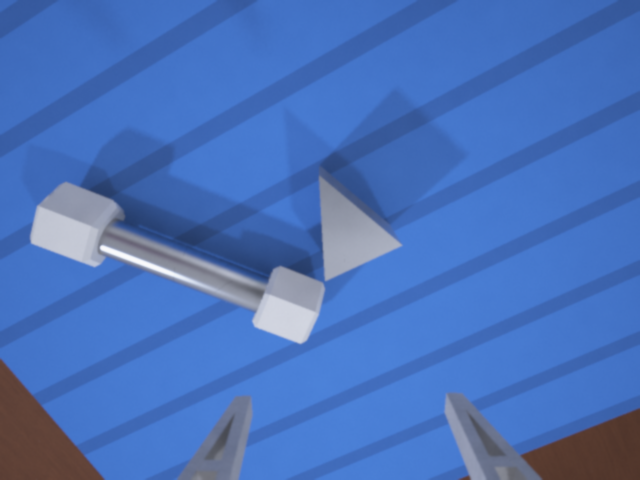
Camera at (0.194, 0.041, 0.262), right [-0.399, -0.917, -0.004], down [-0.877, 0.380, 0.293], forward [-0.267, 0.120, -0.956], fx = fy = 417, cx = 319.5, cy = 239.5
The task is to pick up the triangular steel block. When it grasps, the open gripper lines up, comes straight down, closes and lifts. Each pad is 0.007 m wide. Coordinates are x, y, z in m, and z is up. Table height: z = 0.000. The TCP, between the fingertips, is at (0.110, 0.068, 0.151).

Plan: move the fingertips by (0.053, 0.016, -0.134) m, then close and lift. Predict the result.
A finger hits the triangular steel block on the way in.

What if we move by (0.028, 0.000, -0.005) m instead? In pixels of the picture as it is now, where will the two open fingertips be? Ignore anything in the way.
(214, 323) and (412, 320)

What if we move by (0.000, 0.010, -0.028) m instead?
(240, 364) and (399, 361)

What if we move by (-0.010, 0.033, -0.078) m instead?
(227, 339) and (346, 337)

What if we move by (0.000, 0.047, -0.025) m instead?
(152, 402) and (310, 400)
